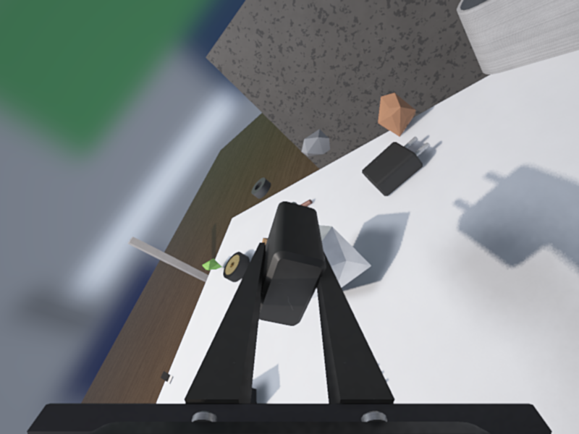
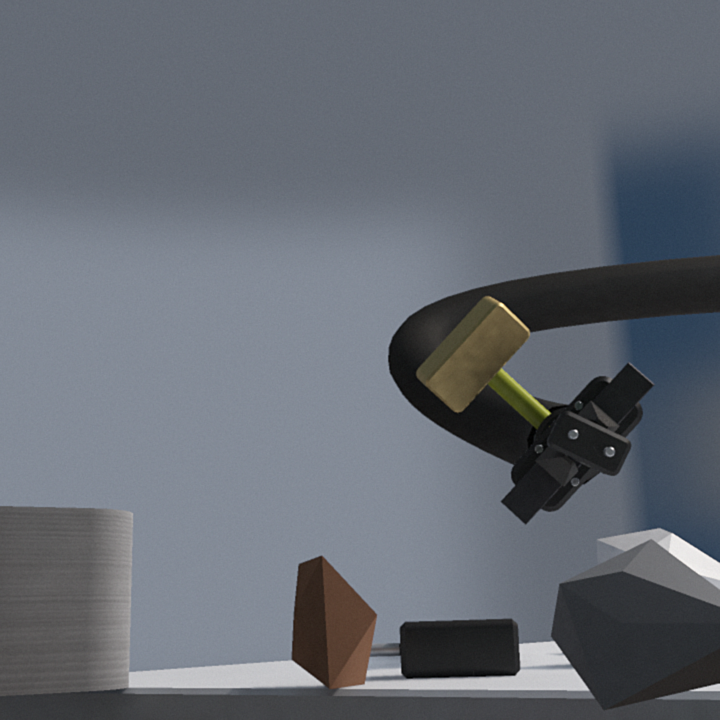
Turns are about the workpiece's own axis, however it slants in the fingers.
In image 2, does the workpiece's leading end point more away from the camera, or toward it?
Toward

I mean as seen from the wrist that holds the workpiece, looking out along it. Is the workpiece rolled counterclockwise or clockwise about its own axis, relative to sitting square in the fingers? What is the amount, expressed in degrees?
Clockwise, 16°

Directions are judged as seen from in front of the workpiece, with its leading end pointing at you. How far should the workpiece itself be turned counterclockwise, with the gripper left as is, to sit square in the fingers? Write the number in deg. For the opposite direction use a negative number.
-16
